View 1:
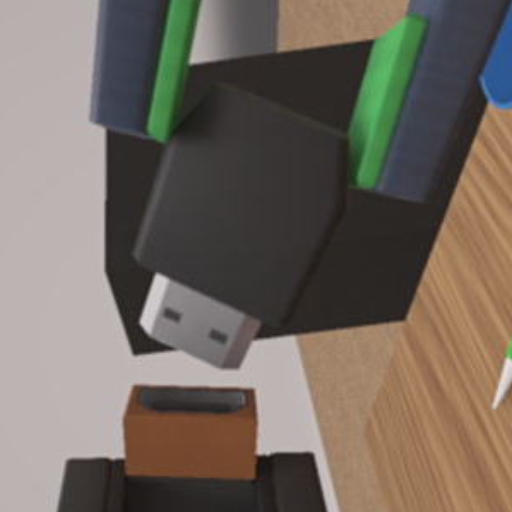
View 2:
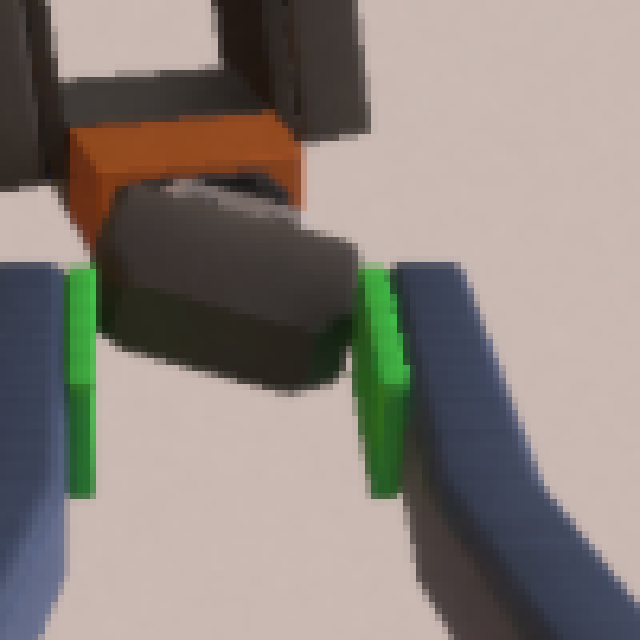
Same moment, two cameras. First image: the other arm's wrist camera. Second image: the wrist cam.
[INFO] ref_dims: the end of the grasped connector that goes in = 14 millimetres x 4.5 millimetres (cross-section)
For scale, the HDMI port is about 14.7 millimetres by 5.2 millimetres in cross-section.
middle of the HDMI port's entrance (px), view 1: [191, 400]
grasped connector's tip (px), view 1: [189, 345]
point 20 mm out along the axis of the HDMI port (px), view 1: [191, 264]
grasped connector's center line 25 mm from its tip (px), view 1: [265, 155]
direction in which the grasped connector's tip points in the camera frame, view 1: [-0.32, 0.79, 0.51]
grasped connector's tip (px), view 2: [236, 219]
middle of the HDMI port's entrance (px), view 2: [201, 209]
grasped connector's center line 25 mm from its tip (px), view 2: [216, 319]
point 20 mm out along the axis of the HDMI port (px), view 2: [267, 303]
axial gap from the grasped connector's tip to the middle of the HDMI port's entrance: 10.2 mm
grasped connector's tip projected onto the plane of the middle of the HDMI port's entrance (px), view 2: [203, 174]
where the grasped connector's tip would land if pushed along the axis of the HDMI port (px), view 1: [189, 413]

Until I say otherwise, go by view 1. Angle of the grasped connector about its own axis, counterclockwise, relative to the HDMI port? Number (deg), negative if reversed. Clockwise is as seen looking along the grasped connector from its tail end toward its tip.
-14

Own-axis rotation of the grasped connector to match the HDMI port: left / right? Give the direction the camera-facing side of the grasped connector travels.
right

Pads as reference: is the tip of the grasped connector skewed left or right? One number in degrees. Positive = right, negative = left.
-7

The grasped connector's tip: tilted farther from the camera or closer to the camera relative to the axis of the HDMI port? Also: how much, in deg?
farther, 7°

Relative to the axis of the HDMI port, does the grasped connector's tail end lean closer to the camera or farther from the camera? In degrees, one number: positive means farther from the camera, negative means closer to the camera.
-7

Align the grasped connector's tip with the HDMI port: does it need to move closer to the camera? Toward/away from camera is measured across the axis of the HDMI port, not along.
no

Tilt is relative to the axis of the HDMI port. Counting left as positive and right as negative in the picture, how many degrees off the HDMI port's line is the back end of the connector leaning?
-19°

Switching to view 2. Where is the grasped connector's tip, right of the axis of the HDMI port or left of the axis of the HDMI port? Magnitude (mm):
right, 0.1 mm
